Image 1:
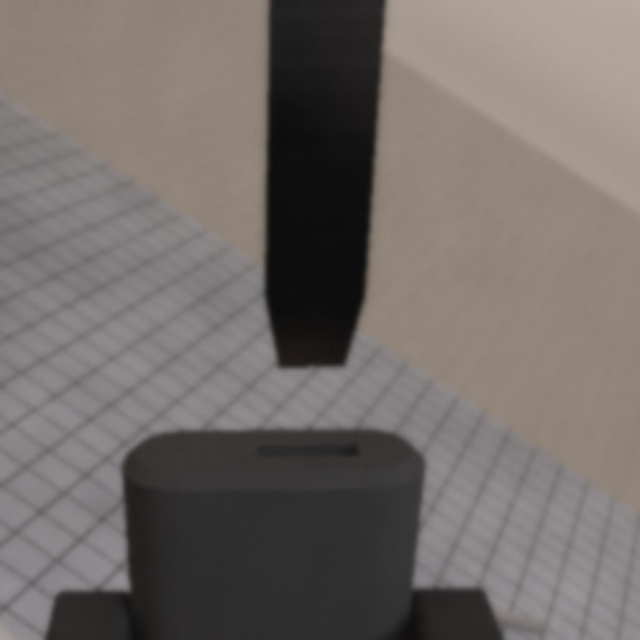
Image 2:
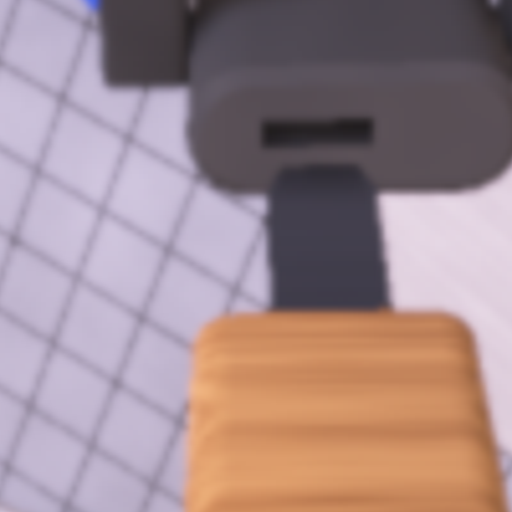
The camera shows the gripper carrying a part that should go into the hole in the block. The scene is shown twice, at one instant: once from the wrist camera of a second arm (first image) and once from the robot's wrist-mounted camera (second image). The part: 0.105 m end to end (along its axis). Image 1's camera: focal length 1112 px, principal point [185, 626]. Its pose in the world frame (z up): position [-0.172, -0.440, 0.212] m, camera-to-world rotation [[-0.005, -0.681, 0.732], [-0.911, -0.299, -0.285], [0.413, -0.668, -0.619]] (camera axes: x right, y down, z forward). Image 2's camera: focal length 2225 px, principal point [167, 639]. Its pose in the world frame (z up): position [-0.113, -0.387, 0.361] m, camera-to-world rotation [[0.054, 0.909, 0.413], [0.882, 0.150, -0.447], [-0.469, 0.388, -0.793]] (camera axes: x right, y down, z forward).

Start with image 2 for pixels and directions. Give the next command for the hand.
It's lined up and straight, so push it straight in.
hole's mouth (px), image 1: [307, 450]
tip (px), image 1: [311, 366]
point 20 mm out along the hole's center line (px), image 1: [315, 277]
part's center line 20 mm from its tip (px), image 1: [319, 175]
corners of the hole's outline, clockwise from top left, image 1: [256, 445], [357, 444], [360, 455], [257, 456]
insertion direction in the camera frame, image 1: [0.02, 0.82, 0.57]
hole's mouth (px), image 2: [317, 133]
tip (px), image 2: [320, 169]
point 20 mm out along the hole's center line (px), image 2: [322, 207]
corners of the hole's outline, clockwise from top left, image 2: [260, 120], [374, 118], [374, 145], [260, 148]
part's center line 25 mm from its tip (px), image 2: [327, 271]
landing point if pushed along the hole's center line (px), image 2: [317, 133]
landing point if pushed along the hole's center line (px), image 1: [307, 450]
